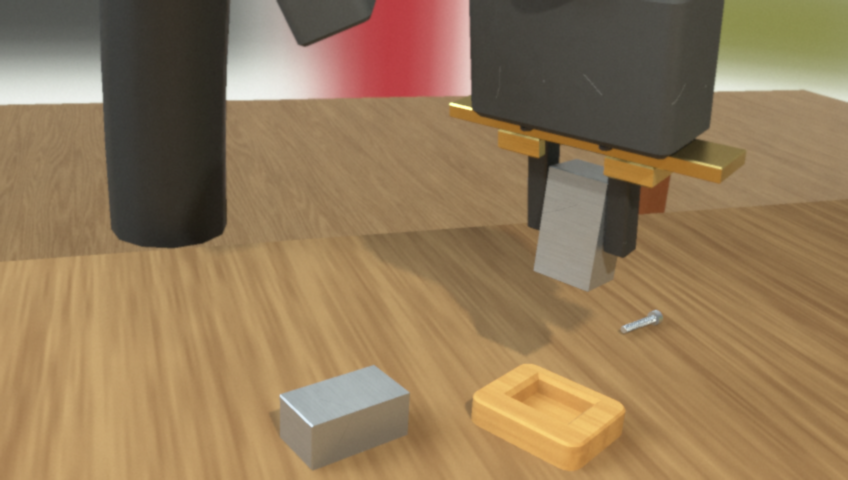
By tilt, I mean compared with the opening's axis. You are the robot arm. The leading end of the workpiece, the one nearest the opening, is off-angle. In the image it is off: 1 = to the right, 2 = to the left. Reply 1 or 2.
2

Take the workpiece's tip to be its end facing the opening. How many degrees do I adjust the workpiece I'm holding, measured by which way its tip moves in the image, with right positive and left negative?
2°

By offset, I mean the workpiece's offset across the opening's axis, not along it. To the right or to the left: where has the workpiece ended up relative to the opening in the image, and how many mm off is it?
To the right, 2.1 mm

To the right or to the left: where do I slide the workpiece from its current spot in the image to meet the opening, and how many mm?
To the left, 2.1 mm

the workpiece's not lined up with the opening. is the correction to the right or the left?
to the left

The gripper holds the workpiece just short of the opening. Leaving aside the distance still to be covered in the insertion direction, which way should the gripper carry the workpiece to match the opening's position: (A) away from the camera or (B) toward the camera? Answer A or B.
B

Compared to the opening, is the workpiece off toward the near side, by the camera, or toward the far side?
Toward the far side, 9.0 mm.
